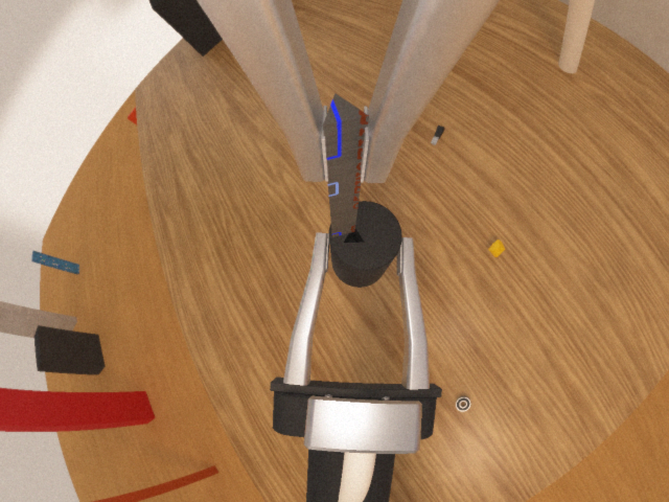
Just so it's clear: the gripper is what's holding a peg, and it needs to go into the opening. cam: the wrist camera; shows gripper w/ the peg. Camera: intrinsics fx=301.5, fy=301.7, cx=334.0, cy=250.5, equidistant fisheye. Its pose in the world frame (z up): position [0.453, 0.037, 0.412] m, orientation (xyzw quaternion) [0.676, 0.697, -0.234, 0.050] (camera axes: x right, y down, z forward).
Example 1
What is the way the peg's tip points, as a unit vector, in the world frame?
[0.02, -0.37, -0.93]

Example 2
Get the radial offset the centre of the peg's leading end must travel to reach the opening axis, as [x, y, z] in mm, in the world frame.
[-4.9, 6.7, -2.8]

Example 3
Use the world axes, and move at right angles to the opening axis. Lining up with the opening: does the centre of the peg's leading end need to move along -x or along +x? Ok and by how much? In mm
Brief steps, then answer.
Move right ≈ 7.2 mm, along [0.01, 0.93, -0.37]
Move farther from the camera ≈ 5.0 mm, along [-1.00, 0.00, -0.02]
x: 7.2 × 0.01 + 5.0 × -1.0 = -4.9 mm
Final answer: 4.9 mm -x

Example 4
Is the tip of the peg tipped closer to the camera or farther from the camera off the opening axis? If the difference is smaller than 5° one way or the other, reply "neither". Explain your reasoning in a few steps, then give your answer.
Tip at x=341, y=228
50 mm back along its center line: x=342, y=181
If it were straight, that would be at x=342, y=182
The difference has a component of 0.2 px farther from the camera
At about 2.37 px/mm, that's 0.2 / 2.37 = 0.1 mm
Its tail end leans asin(0.1 / 50) = 0° that way
Final answer: neither

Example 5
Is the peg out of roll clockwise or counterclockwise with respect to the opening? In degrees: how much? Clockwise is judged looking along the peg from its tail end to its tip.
15° counterclockwise

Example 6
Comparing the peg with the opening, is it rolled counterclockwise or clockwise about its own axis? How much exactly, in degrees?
15° counterclockwise

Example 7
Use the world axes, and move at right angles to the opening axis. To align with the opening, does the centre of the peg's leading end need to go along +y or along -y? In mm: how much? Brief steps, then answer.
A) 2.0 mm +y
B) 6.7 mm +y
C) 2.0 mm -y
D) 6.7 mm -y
Move right ≈ 7.2 mm, along [0.01, 0.93, -0.37]
Move farther from the camera ≈ 5.0 mm, along [-1.00, 0.00, -0.02]
y: 7.2 × 0.93 + 5.0 × 0.0 = 6.7 mm
Final answer: B

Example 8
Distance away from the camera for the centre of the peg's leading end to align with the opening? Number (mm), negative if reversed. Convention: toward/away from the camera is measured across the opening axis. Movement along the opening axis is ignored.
5.0

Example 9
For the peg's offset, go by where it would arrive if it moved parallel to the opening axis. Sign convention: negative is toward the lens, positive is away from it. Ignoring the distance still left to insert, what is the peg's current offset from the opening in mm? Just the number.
-5.0

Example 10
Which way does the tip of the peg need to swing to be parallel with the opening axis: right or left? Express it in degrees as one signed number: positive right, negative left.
0

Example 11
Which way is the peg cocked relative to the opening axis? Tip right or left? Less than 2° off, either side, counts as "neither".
neither
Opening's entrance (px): x=354, y=236
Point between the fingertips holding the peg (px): x=344, y=165
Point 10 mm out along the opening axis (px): x=354, y=231
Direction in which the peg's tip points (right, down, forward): [0.02, 0.27, 0.96]
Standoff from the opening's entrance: 26.3 mm
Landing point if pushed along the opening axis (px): x=341, y=243
